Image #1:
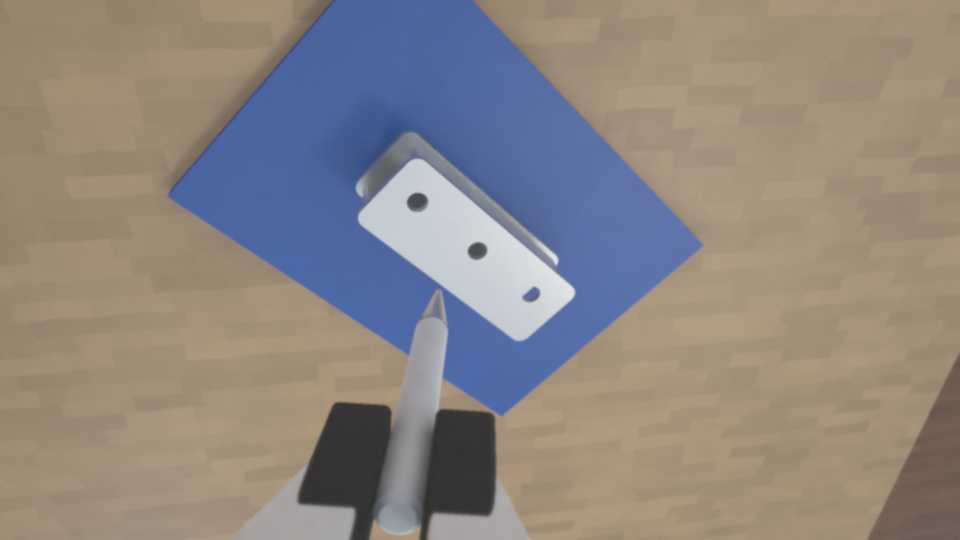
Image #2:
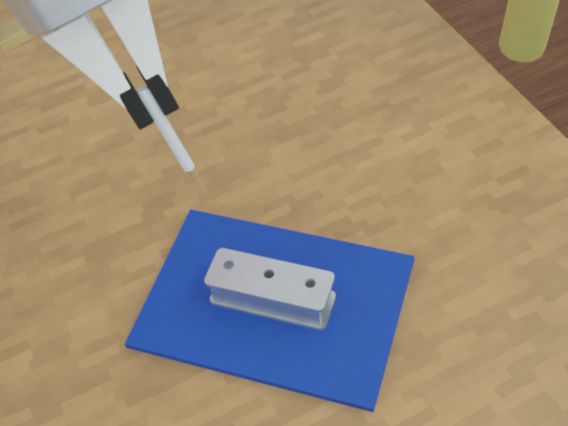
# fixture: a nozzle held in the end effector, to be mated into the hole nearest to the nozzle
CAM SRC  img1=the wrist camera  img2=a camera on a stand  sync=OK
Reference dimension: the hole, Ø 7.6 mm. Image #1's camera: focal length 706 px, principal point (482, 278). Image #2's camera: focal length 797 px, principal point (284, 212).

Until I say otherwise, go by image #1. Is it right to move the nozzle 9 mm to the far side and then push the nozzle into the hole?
No. Swing the nozzle's tail end 8.1° right and 14.8° to the far side, pivoting on its leading end. Then make that move, and guide it straight in.
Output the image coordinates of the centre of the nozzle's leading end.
(438, 291)
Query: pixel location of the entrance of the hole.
(417, 202)
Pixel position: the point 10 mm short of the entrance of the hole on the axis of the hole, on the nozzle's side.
(420, 215)
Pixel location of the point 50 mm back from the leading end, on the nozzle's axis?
(422, 383)
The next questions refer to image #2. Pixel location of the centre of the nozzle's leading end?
(206, 195)
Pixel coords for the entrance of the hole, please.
(228, 264)
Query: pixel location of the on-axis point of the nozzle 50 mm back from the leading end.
(172, 139)
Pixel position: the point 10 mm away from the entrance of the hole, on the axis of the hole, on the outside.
(226, 256)
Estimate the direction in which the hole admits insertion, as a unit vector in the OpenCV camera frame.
[0.08, 0.61, 0.78]
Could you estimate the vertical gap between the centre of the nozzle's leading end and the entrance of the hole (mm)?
70 mm
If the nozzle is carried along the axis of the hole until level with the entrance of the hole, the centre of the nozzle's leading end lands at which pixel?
(221, 257)
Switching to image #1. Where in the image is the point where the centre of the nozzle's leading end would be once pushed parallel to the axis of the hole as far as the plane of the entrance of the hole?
(412, 179)
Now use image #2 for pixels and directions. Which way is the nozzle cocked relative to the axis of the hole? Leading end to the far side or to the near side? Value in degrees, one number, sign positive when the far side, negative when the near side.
-10.5
